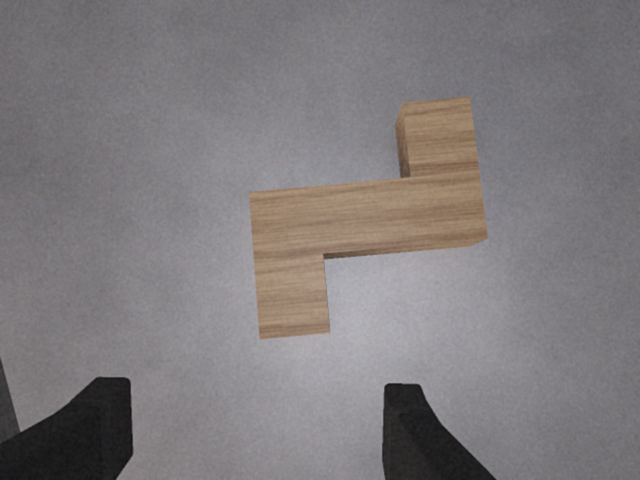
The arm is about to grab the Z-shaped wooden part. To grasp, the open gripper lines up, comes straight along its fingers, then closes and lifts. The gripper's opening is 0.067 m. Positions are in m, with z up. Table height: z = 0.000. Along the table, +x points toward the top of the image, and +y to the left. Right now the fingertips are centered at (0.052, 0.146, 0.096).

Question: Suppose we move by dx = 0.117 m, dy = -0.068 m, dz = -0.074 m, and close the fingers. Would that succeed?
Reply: Yes.
